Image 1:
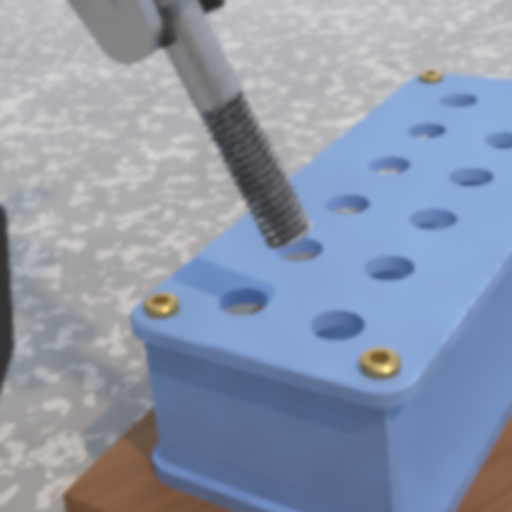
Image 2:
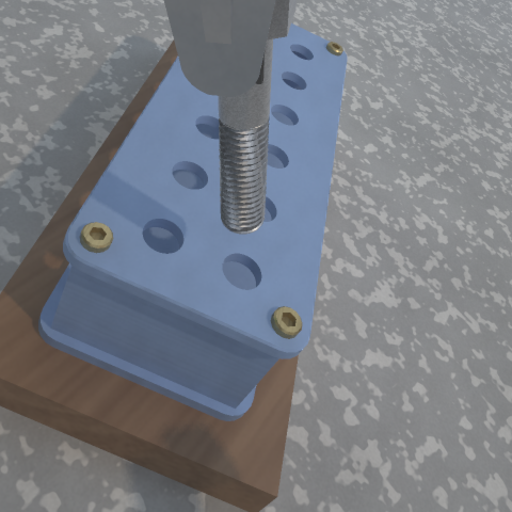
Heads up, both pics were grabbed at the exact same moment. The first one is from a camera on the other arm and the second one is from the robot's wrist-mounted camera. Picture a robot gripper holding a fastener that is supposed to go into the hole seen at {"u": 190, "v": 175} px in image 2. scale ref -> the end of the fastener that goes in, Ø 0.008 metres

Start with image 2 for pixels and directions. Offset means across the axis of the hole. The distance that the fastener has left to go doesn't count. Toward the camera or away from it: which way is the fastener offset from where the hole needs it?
Toward
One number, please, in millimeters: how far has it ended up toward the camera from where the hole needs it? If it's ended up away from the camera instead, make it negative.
+19.6 mm
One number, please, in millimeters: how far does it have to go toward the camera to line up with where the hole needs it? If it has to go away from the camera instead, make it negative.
-19.6 mm
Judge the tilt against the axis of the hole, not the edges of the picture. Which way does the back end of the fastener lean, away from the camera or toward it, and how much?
Toward the camera, 7.4 degrees.
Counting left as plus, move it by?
13.2 mm
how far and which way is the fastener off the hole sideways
13.2 mm right
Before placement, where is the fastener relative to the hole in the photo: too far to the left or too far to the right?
It's too far to the right.
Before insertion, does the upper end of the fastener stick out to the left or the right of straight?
left
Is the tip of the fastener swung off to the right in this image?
Yes.
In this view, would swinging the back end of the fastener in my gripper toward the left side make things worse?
Yes
